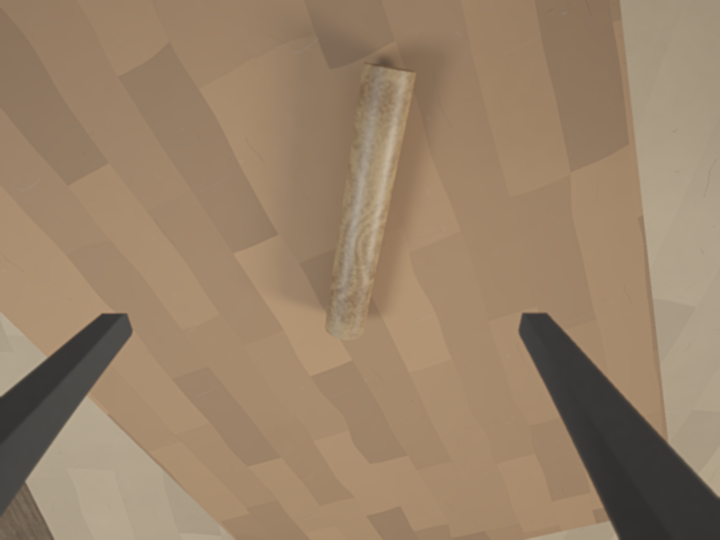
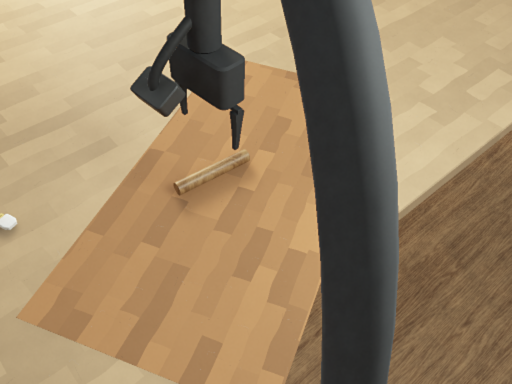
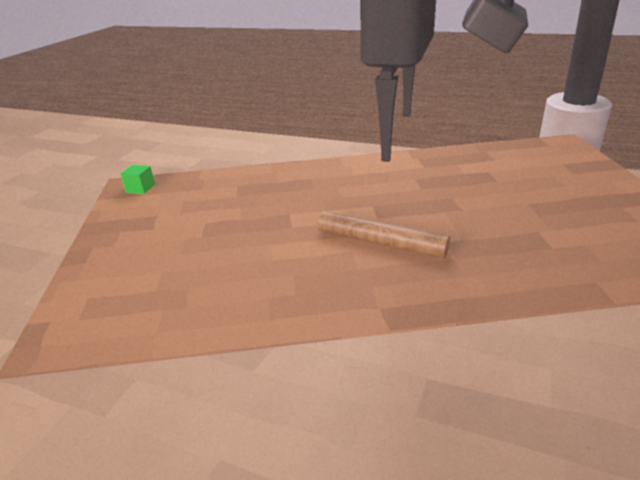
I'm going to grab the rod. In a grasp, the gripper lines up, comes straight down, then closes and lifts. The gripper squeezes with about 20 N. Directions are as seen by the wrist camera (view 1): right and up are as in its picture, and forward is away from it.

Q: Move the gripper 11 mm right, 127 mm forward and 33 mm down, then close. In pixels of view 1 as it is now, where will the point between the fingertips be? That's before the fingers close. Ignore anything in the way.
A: (362, 351)

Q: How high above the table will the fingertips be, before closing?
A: 15 mm

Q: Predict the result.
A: The fingers miss it, and close on air.
